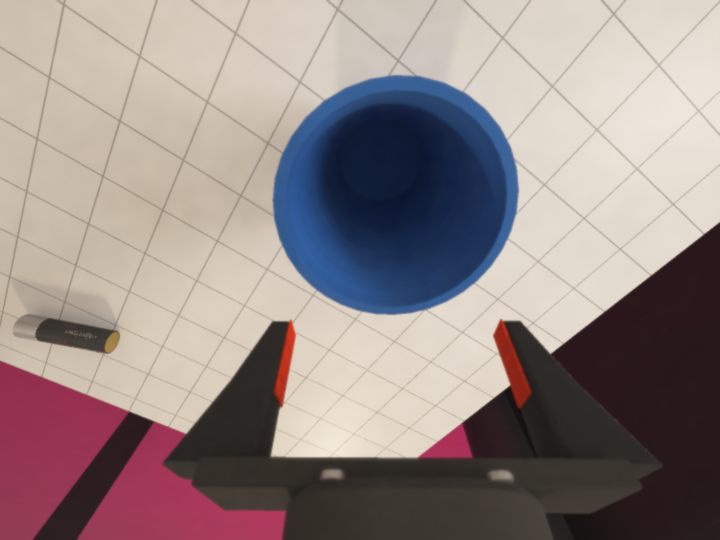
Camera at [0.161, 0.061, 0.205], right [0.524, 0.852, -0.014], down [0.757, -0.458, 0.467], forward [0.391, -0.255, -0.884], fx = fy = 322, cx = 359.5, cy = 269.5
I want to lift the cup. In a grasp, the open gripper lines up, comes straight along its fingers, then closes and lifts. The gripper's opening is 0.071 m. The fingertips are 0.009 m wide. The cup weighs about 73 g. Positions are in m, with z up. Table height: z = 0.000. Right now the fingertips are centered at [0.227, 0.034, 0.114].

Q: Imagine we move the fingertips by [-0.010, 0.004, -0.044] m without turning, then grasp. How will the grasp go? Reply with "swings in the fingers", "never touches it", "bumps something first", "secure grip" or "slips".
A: slips

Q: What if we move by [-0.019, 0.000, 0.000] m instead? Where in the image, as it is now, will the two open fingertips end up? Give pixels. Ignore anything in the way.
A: [259, 288] and [475, 287]

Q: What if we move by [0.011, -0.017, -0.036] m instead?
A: [293, 310] and [442, 309]
